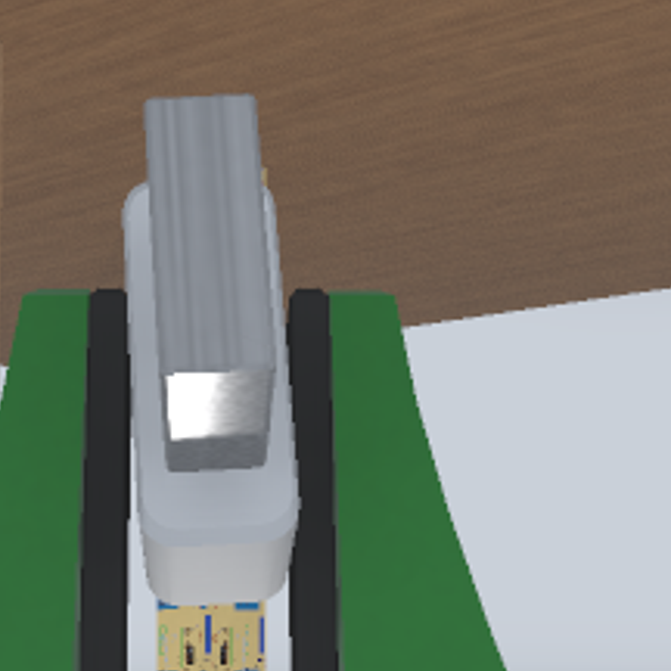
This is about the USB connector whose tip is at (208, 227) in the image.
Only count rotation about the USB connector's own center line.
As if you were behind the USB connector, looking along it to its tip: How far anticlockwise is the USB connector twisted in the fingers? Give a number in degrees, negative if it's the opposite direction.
-4
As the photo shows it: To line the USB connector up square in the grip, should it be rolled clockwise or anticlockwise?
Clockwise
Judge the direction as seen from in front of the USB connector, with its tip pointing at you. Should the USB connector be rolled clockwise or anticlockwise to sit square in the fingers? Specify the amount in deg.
4° clockwise
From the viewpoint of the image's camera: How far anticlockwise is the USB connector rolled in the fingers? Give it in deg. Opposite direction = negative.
4
